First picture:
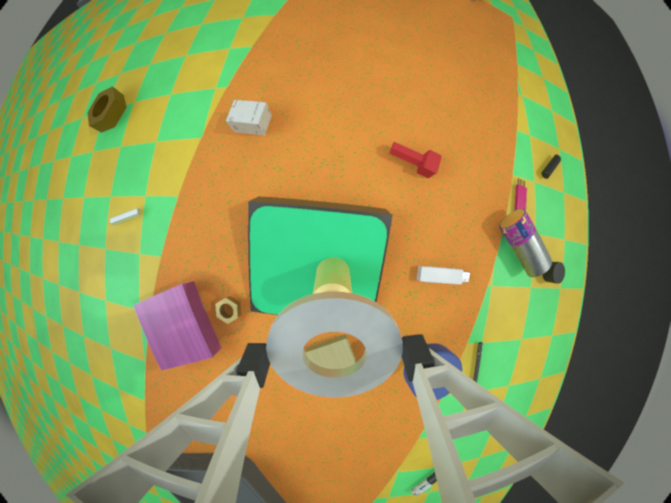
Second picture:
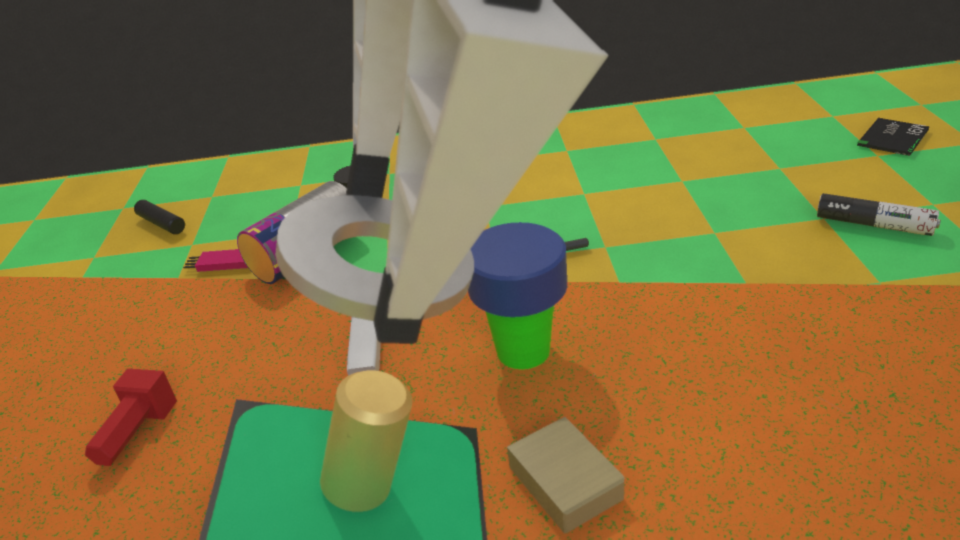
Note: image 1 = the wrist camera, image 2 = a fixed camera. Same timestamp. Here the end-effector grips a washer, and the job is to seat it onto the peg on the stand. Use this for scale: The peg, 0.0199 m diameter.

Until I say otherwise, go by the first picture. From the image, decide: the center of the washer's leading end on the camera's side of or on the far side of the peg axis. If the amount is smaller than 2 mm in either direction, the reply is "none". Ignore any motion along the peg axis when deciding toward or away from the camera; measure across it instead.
Camera's side
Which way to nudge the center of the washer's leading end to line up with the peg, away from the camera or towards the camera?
Away
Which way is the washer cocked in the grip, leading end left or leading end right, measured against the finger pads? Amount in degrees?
0.0°
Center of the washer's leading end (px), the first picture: (334, 347)
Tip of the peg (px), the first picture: (332, 303)
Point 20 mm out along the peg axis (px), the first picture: (331, 328)
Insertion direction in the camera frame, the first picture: [0.00, -0.34, 0.94]
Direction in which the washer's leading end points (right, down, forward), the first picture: [0.00, -0.34, 0.94]
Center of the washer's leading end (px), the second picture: (375, 261)
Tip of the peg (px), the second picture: (376, 391)
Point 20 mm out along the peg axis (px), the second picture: (389, 331)
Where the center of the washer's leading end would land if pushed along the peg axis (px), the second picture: (350, 386)
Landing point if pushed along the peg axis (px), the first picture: (334, 291)
